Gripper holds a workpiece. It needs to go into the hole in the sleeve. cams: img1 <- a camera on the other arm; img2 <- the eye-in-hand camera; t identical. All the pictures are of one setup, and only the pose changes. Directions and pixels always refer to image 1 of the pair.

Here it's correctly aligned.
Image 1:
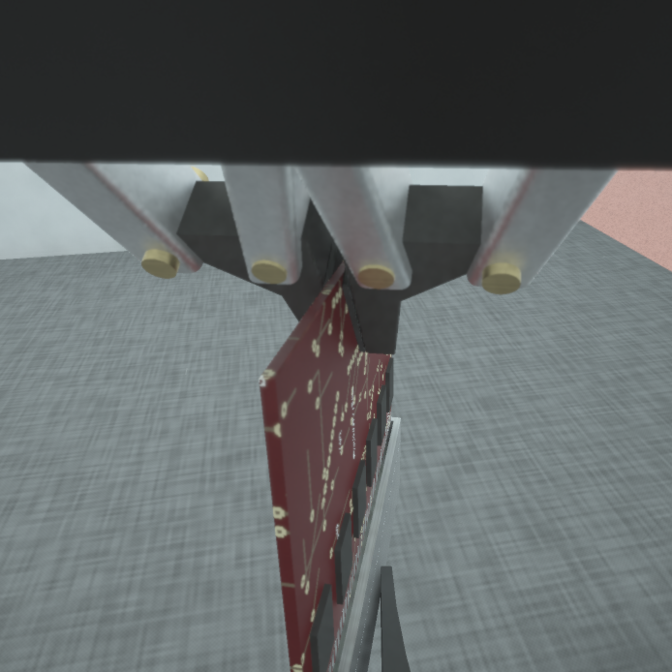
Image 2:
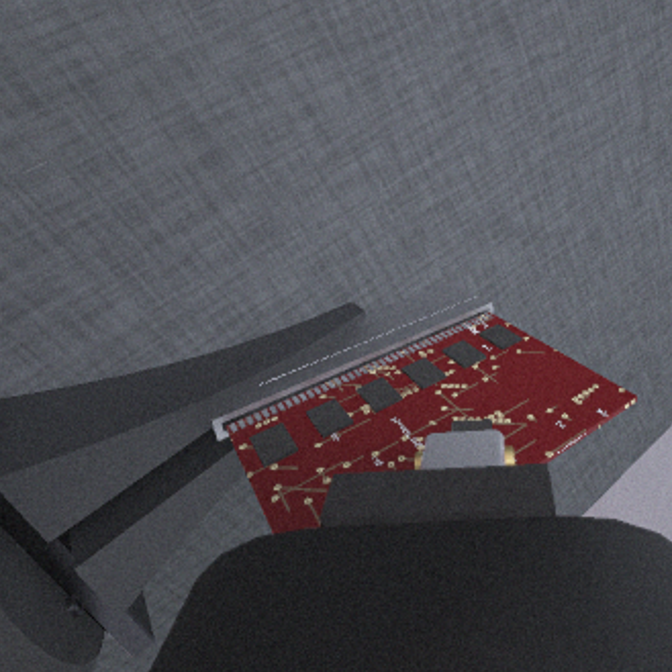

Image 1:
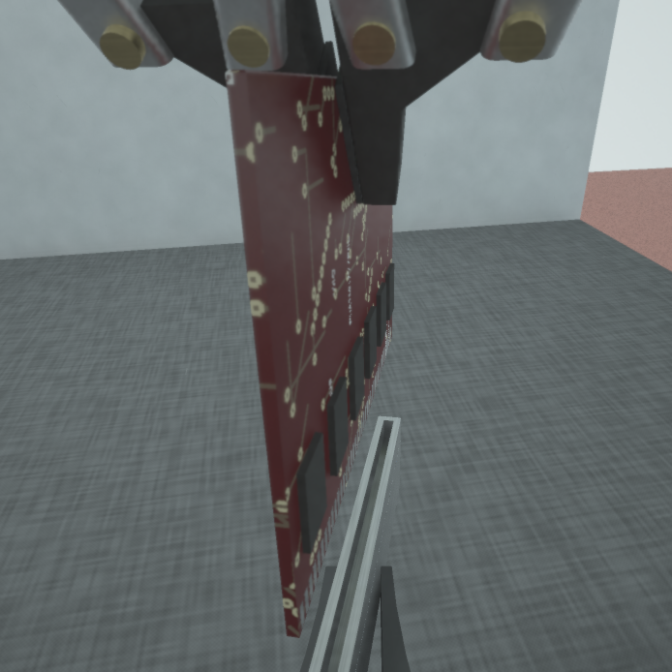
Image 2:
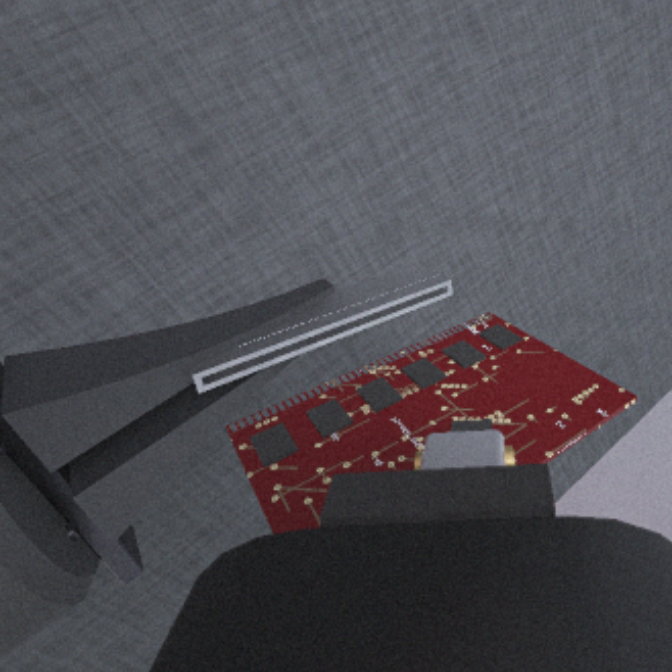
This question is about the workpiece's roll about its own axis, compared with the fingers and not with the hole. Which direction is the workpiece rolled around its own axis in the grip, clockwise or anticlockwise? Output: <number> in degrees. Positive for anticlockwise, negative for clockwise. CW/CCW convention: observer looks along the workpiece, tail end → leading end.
0
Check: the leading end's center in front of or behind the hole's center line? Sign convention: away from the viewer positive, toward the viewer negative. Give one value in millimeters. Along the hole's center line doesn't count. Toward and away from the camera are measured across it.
0.1

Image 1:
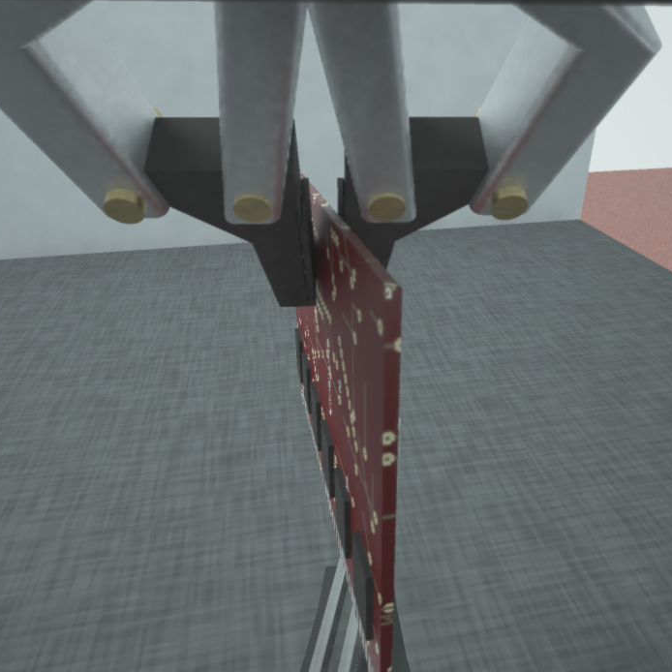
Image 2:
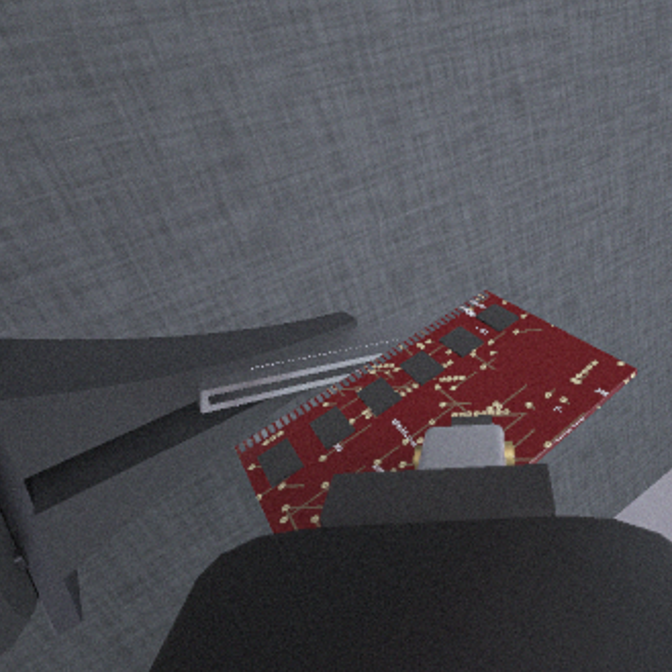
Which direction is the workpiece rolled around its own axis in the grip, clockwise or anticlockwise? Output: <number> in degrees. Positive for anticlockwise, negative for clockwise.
11
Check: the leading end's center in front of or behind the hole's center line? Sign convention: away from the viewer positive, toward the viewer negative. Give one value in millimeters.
1.8

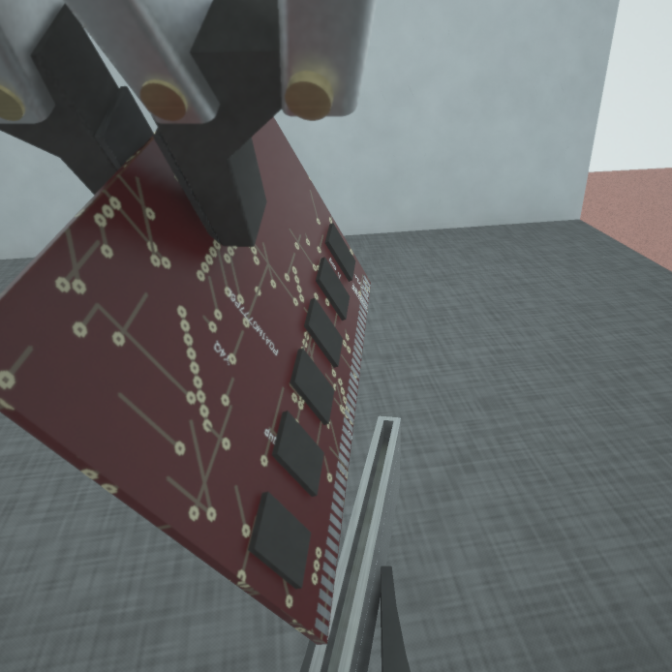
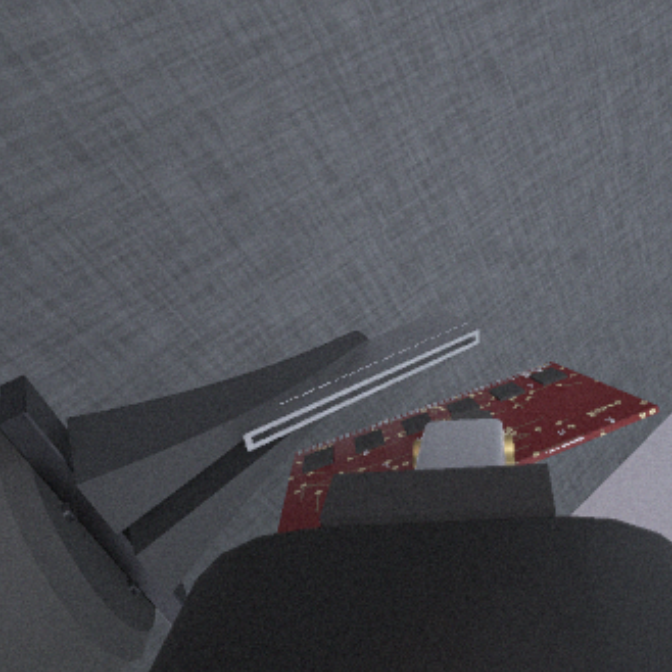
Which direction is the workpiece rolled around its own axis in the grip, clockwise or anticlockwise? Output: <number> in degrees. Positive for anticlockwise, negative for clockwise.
5
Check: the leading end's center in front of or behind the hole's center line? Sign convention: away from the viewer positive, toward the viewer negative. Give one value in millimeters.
6.7

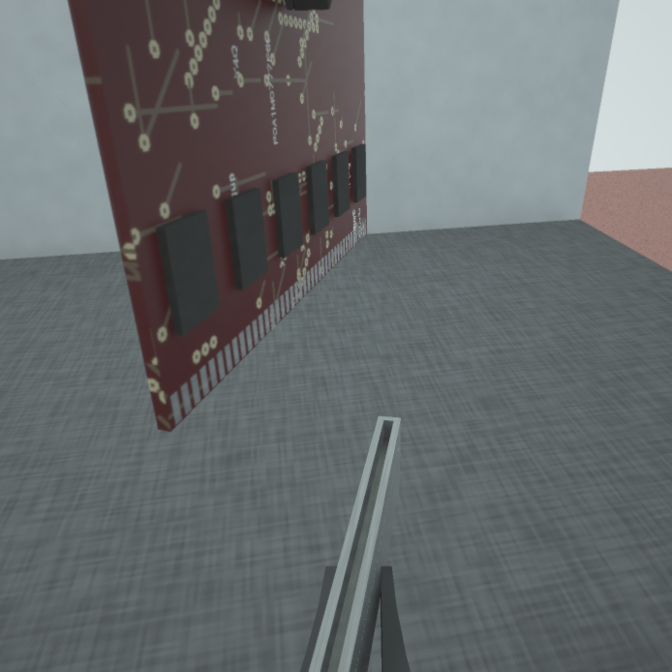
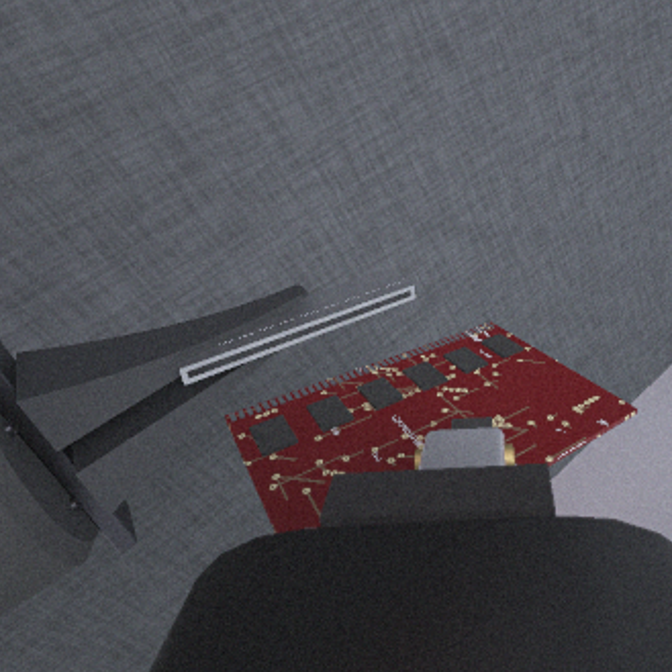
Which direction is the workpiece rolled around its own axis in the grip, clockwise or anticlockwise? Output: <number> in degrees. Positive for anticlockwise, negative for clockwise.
-4
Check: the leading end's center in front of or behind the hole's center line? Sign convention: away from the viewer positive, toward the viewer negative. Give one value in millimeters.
5.2
